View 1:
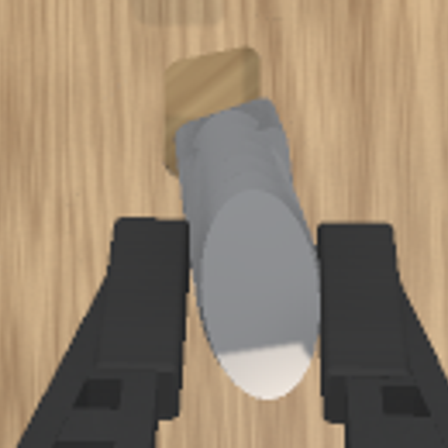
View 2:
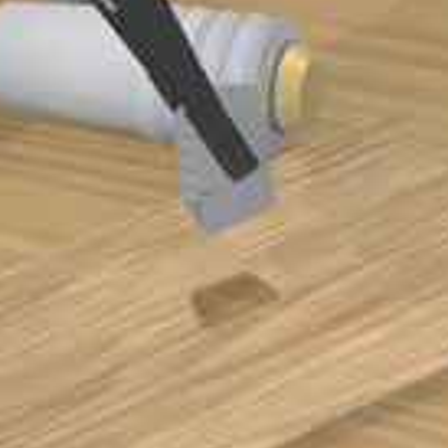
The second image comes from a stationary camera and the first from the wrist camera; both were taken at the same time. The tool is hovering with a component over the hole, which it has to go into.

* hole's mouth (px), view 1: (212, 117)
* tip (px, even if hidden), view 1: (231, 178)
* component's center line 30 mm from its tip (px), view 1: (258, 284)
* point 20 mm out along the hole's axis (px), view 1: (224, 174)
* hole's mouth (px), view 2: (231, 298)
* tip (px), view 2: (228, 208)
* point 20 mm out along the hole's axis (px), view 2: (220, 239)
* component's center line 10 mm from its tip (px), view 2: (224, 176)
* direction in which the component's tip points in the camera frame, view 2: [0.02, 0.81, 0.59]
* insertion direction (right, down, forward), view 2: [0.07, 0.79, 0.61]
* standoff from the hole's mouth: 28.5 mm
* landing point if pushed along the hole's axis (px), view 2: (243, 293)
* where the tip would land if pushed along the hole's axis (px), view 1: (213, 97)
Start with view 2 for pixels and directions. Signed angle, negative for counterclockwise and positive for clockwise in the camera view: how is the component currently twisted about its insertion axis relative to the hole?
-6°
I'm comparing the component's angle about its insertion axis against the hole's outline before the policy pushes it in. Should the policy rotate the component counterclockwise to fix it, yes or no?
No.
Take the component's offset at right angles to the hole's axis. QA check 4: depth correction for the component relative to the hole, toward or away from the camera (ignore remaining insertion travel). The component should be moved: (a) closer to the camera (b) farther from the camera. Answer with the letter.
a
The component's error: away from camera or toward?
Away from the camera.
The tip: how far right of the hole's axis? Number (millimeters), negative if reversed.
+3.1
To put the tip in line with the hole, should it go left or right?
left
